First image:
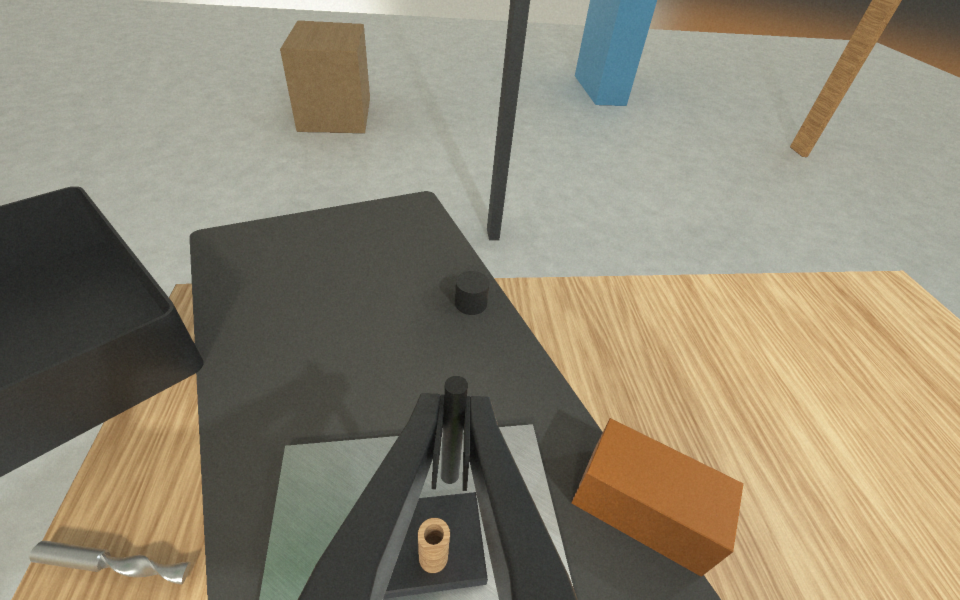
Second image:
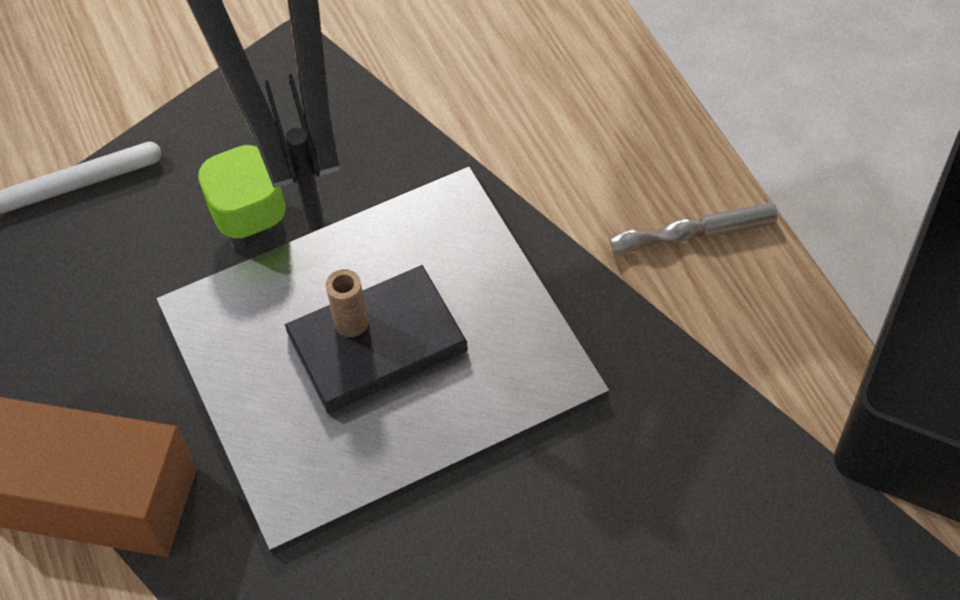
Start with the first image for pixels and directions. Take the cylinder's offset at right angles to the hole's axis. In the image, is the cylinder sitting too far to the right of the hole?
Yes

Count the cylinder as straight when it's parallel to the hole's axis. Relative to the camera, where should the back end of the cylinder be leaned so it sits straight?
Toward the camera

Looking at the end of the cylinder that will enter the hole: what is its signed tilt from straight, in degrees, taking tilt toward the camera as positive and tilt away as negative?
3°

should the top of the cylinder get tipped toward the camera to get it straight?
yes

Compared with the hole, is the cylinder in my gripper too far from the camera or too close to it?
It's too far from the camera.

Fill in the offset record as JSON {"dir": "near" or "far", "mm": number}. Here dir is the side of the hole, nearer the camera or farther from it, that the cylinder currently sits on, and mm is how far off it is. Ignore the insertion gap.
{"dir": "far", "mm": 4.0}
